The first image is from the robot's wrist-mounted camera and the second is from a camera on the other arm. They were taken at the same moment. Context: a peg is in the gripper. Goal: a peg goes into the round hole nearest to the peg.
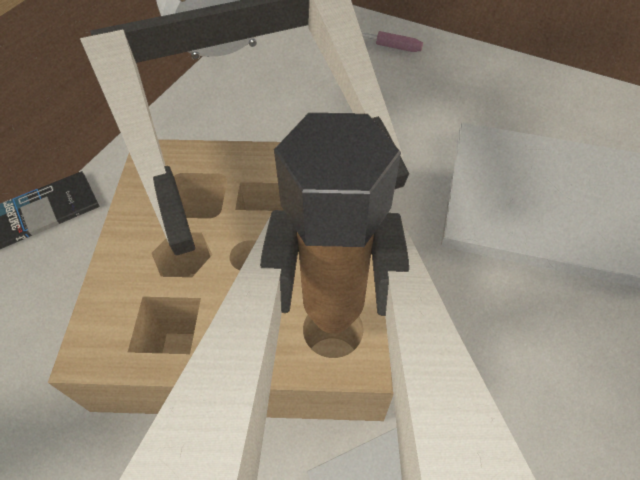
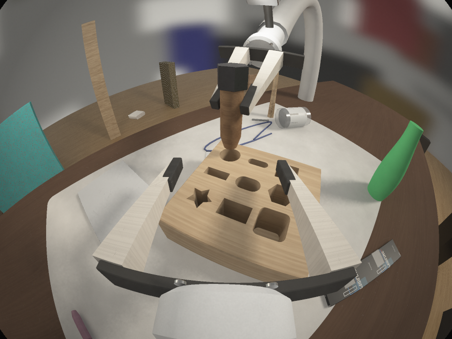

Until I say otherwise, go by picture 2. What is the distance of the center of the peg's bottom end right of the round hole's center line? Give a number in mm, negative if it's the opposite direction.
0.1

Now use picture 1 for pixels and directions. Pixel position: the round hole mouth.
(333, 329)

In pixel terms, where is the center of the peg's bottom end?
(333, 315)

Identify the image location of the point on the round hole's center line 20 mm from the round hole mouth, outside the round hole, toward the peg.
(333, 308)

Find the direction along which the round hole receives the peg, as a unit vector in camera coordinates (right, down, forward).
[0.00, 0.56, 0.83]

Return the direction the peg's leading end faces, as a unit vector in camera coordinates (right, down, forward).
[0.00, 0.56, 0.83]

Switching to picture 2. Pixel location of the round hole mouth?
(230, 154)

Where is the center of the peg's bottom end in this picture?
(230, 145)

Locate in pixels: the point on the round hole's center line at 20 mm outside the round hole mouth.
(230, 141)

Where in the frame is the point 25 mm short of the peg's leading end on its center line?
(230, 128)

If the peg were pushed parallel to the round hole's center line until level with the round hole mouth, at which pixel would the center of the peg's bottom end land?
(230, 154)

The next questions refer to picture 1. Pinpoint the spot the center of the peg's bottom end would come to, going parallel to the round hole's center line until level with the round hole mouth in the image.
(333, 329)
